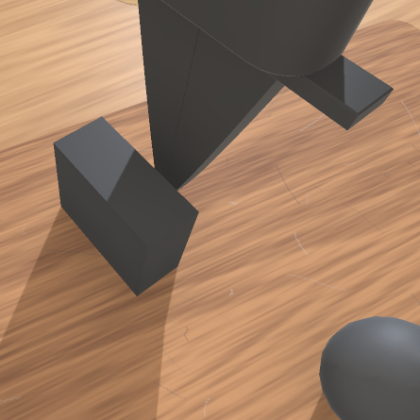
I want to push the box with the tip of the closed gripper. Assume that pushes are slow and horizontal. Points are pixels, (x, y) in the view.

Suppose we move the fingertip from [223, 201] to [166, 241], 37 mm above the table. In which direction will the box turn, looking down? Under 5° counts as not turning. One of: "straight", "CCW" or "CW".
CW
